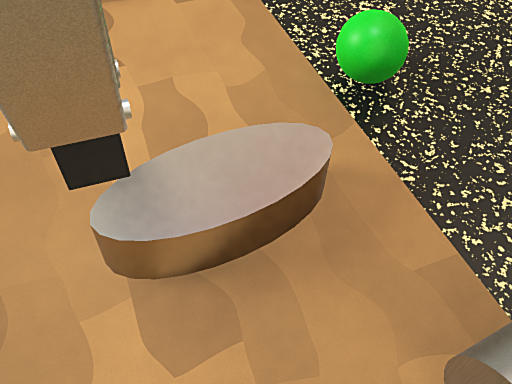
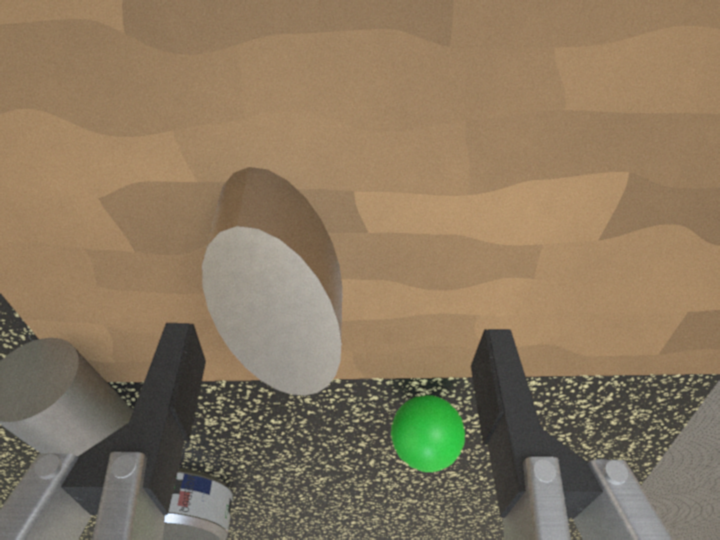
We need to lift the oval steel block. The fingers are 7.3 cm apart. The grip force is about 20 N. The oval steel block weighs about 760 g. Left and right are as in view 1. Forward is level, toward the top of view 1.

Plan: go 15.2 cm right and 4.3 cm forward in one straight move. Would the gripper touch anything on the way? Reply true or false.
false
